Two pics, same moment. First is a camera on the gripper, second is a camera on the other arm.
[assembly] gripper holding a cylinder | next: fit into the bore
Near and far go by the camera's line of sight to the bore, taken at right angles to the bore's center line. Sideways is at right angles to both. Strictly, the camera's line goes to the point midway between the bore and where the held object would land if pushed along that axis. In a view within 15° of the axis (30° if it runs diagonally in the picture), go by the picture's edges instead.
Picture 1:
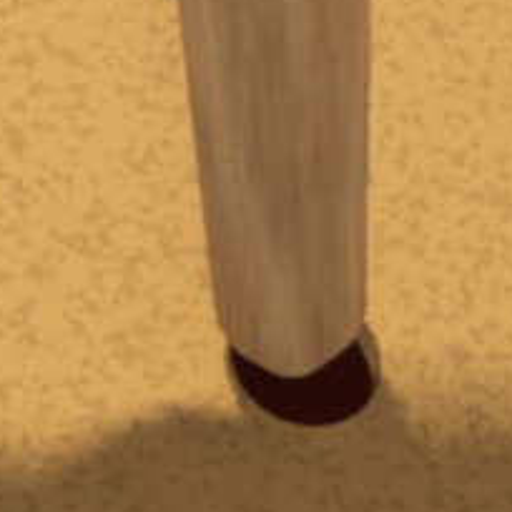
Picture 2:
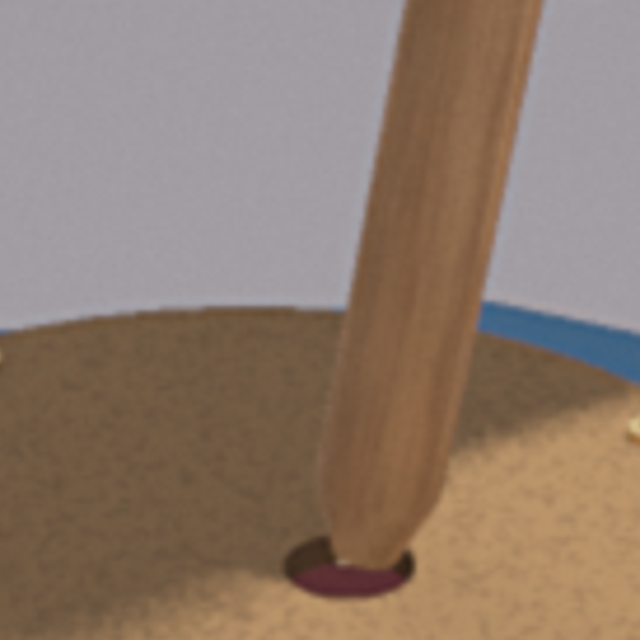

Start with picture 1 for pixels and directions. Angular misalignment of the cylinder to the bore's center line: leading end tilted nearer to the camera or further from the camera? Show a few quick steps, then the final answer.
Leading end at (292, 344)
30 mm back along its center line: (281, 141)
If it were straight, that would be at (380, 146)
The difference has a component of 29.4 px nearer to the camera
At about 11.54 px/mm, that's 29.4 / 11.54 = 2.5 mm
Its back end leans asin(2.5 / 30) = 5° that way, so its leading end points further from the camera
Answer: Further

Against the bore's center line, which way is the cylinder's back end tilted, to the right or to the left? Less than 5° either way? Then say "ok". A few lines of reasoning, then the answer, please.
Leading end at (292, 344)
30 mm back along its center line: (281, 141)
If it were straight, that would be at (380, 146)
The difference has a component of 92.2 px to the left
At about 14.26 px/mm, that's 92.2 / 14.26 = 6.5 mm
Its back end leans asin(6.5 / 30) = 13° that way, so its leading end points to the right
Answer: Left

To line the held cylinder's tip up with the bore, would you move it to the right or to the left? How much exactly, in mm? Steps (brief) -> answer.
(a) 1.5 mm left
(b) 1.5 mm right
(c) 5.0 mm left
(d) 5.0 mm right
Leading end at (292, 344), bore at (307, 356)
Gap along the axis ≈ 0.9 mm
Pushed straight in, it lands at (290, 349)
Its miss has a component of 18.2 px to the left
Scale that way ≈ 12.03 px/mm
Offset = 18.2 / 12.03 = 1.5 mm
Answer: b
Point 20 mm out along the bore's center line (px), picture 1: (364, 234)
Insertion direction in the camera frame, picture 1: [-0.23, 0.49, 0.84]
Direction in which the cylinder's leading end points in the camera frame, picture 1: [0.00, 0.50, 0.87]
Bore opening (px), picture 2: (349, 565)
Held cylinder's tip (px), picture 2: (364, 556)
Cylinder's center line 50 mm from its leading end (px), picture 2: (465, 46)
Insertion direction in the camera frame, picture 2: [0.01, 0.82, 0.57]
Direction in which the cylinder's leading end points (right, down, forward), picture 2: [-0.18, 0.88, 0.45]
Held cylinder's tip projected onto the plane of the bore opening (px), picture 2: (364, 563)

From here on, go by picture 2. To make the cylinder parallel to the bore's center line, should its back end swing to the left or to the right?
Left
